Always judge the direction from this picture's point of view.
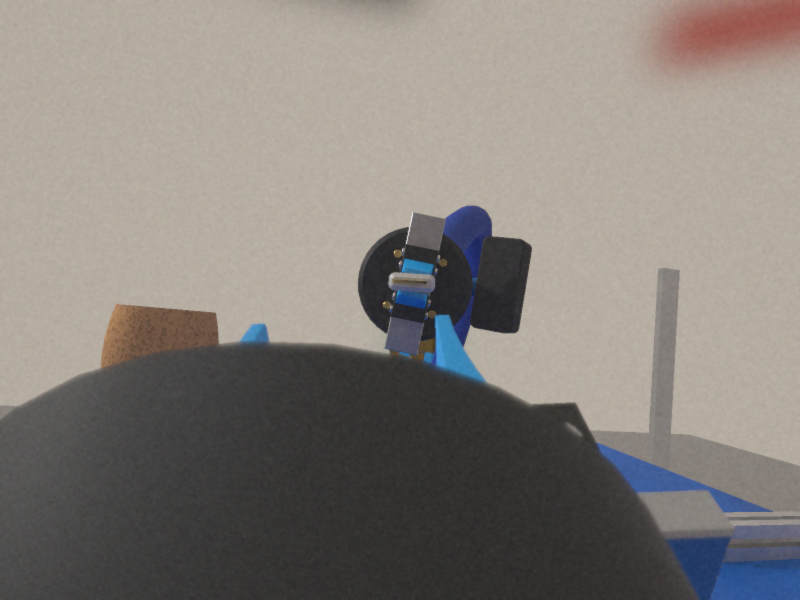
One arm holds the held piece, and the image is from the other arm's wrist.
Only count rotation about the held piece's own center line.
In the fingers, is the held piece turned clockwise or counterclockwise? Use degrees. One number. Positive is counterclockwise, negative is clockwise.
8

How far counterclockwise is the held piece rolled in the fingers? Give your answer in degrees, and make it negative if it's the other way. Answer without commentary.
8
